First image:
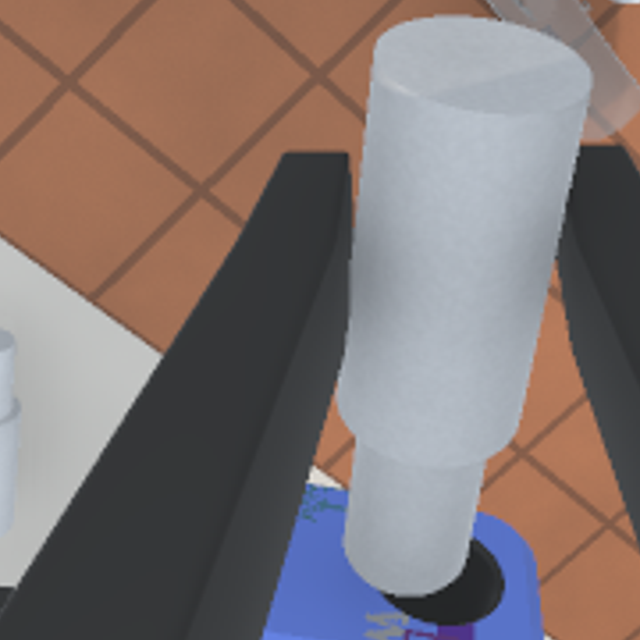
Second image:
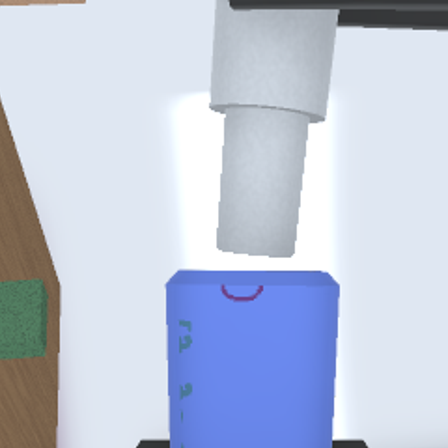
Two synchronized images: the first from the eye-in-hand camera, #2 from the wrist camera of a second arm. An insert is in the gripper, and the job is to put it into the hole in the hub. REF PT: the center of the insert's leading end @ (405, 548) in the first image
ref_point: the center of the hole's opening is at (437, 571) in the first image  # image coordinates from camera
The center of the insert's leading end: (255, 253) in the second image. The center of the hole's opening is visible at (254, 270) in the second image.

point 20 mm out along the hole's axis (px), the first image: (476, 434)
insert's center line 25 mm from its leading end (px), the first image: (432, 379)
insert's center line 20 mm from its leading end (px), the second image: (266, 128)
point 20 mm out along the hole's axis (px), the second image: (255, 152)
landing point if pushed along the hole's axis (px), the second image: (254, 270)
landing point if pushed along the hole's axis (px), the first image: (400, 567)
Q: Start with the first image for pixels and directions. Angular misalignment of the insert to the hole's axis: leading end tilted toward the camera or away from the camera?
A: away
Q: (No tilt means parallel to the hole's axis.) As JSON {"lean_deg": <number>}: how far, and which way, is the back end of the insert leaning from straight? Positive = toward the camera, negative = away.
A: {"lean_deg": 6}
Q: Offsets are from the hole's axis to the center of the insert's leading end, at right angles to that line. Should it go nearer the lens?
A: No
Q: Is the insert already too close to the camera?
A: Yes
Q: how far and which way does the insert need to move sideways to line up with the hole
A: 4.2 mm right
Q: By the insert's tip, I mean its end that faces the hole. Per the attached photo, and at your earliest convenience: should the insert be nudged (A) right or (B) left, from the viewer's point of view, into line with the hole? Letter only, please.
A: A
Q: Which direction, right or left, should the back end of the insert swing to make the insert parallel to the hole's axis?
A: right
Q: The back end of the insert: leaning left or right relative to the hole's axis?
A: left
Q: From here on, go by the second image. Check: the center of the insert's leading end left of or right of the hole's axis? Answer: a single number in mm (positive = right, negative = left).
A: 0.0
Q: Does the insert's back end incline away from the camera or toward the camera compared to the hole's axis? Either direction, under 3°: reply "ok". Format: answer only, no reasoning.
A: toward
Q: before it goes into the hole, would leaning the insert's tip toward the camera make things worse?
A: no
